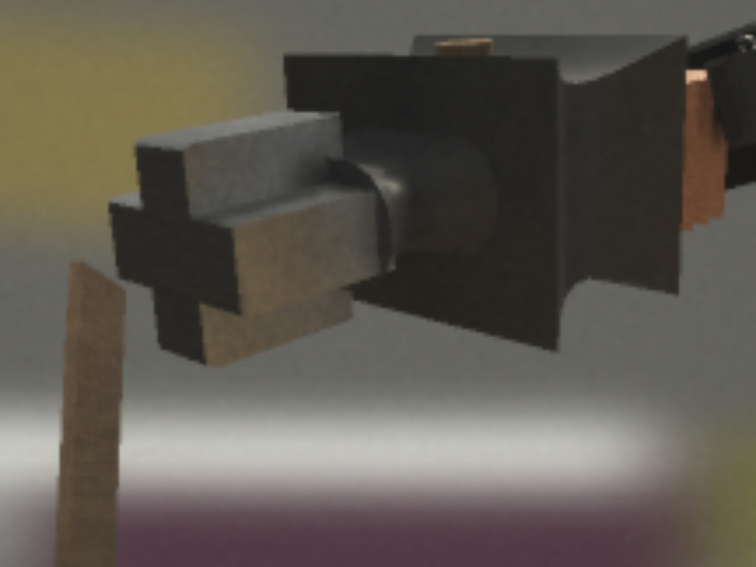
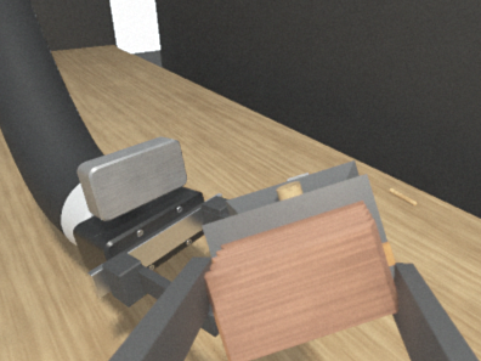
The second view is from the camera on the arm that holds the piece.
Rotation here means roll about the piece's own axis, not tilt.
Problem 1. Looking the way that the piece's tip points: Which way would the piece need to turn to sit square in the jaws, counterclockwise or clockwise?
clockwise
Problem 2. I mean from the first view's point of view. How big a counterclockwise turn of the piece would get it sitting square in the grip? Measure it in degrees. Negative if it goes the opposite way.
20
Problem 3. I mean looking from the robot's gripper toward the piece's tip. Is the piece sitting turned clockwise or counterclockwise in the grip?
counterclockwise
